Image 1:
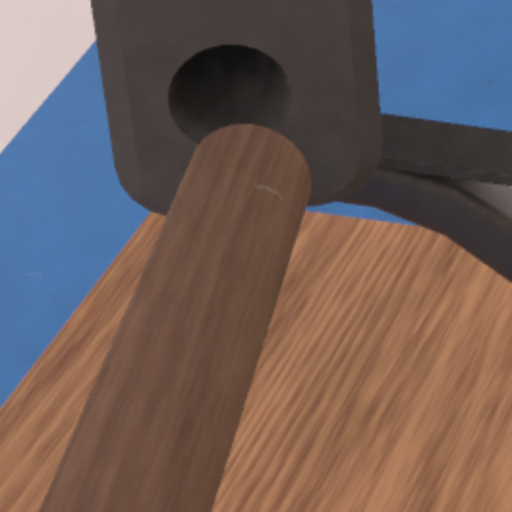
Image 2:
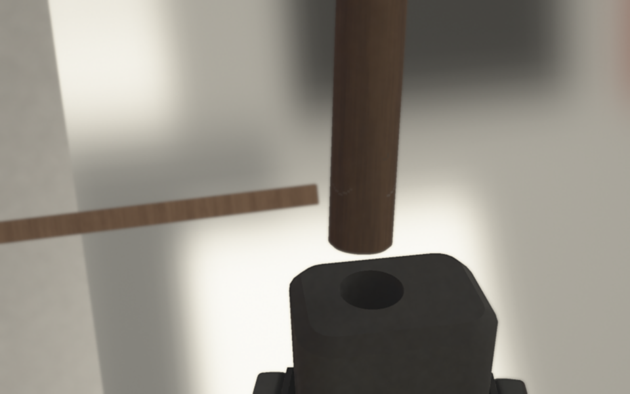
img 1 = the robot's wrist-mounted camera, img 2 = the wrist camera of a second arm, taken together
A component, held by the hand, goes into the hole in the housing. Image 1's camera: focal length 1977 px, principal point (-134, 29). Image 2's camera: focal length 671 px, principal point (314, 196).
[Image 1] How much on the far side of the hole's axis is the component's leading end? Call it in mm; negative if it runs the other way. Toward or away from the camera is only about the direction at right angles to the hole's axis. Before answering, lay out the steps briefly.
Image 1: leading end at (251, 174), hole at (229, 98)
Image 2: leading end at (360, 245), hole at (371, 289)
Let g be the gap along the axis, d the offset away from image 1's camera, and s the offset to the right in image 1
s ≈ 1.1 mm
In image 1 it looks 6.8 mm out along the axis: 0.49 g + 0.87 d - 0.01 s = 6.8
In image 2 it looks 7.0 mm out along the axis: 0.8 g - 0.13 d - 0.59 s = 7.0
Solving: g = 9.9 mm, d = 2.2 mm
Final answer: 2.2
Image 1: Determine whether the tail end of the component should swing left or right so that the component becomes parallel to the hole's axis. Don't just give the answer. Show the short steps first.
Leading end at (251, 174)
30 mm back along its center line: (181, 362)
If it were straight, that would be at (277, 389)
The difference has a component of 91.8 px left
At about 13.71 px/mm, that's 91.8 / 13.71 = 6.7 mm
Its tail end leans asin(6.7 / 30) = 13° that way, so its leading end points right
Final answer: Right
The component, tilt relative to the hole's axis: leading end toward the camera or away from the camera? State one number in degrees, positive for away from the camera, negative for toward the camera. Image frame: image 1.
5
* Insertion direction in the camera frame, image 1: [0.11, -0.46, 0.88]
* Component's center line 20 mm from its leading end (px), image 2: (365, 122)
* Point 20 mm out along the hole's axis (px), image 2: (372, 185)
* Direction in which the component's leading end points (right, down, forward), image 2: [-0.03, 0.96, 0.27]
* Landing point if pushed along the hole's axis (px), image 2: (359, 294)
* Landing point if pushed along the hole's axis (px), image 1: (244, 117)
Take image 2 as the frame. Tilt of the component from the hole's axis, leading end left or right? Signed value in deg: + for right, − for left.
-2
